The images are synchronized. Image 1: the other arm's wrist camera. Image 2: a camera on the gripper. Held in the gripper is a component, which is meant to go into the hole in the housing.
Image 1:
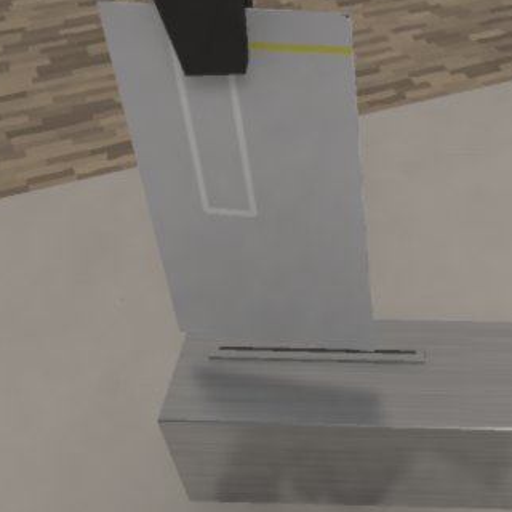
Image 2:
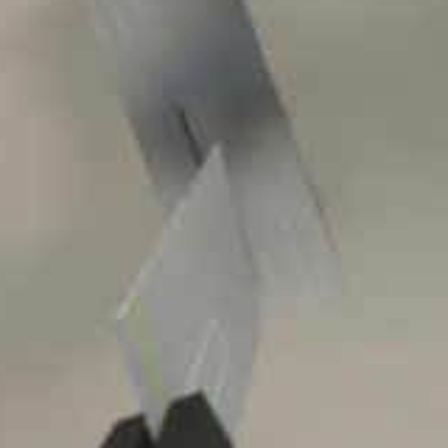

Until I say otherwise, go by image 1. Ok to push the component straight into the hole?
Not yet. Swing the component's rear end 8° toward the viewer, pivoting on its tip. Twist it 8° anticlockwise, as seen from its rear end. Shift the component 10.5 mm to the right and 0.6 mm away from the viewer. Then push it straight in.
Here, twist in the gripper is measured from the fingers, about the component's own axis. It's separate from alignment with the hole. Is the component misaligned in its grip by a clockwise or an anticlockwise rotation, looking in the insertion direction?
Clockwise
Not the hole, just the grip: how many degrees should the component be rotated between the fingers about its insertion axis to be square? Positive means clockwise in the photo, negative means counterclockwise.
-13°
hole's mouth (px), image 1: x=317, y=350
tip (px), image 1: x=275, y=340
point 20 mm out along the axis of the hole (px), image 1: x=308, y=297
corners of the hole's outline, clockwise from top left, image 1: x=223, y=346, x=412, y=350, x=412, y=354, x=222, y=350
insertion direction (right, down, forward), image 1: [0.00, 0.68, 0.73]
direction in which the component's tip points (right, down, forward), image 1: [0.00, 0.79, 0.62]
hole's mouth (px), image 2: x=215, y=202
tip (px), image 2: x=240, y=241
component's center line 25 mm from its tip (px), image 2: x=223, y=287
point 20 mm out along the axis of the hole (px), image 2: x=211, y=229
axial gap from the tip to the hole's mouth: 7.1 mm
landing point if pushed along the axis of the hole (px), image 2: x=240, y=231
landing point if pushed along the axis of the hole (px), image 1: x=279, y=358
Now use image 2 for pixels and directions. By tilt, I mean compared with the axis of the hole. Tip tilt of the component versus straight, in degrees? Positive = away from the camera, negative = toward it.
-4°
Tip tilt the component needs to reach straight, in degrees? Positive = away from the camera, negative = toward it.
+4°
